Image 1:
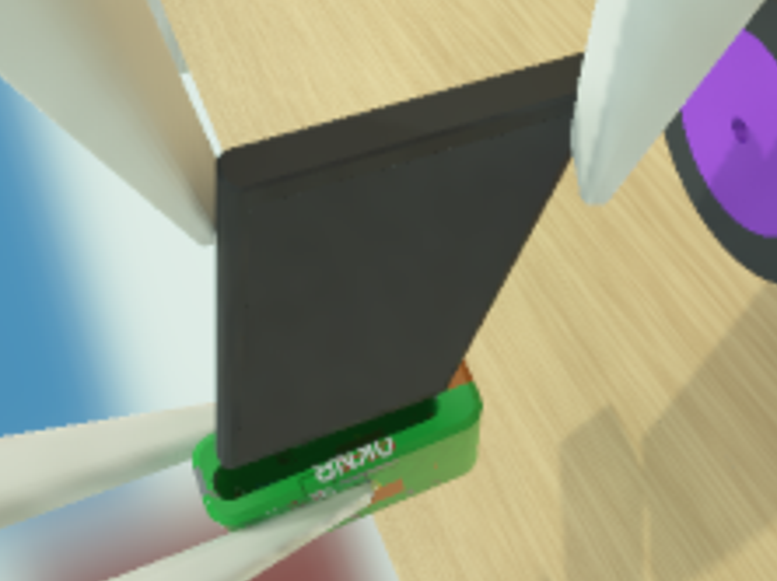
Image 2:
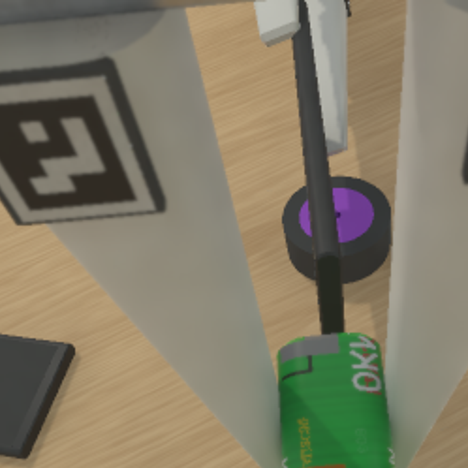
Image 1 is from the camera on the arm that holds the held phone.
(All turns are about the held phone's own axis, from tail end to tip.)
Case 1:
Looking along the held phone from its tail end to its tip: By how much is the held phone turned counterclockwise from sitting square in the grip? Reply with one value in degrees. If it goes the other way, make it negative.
17
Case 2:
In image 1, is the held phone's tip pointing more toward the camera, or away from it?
Away
